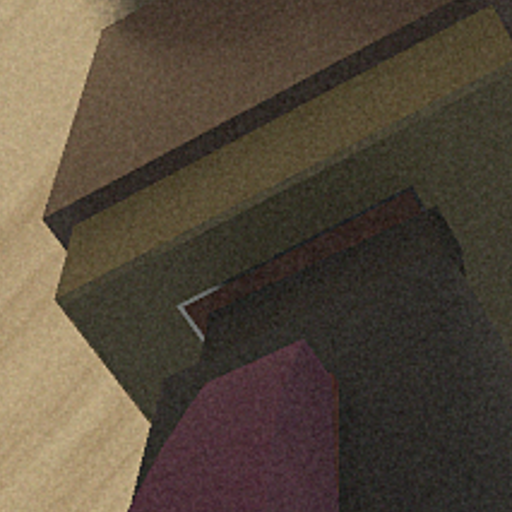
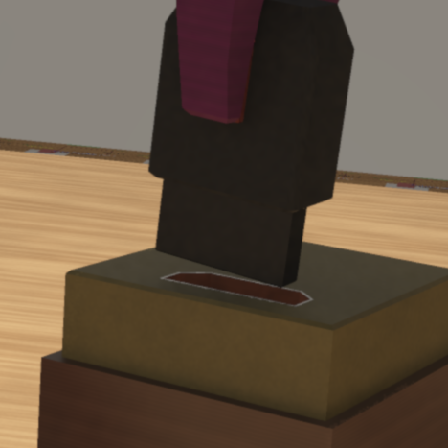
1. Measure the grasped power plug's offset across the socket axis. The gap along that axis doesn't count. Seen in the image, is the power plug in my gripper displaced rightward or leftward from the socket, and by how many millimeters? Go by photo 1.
Rightward, 2 mm
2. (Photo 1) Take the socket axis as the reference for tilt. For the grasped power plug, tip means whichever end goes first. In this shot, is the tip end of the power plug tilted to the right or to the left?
It's tilted to the right.
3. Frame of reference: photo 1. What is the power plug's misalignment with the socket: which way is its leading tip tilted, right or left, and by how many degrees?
Right, 5.3 degrees
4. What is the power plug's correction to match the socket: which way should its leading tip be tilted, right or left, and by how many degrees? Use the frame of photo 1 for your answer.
Left, 5.3 degrees
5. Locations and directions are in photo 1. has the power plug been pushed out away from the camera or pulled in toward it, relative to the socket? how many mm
pulled in toward the camera, 1 mm
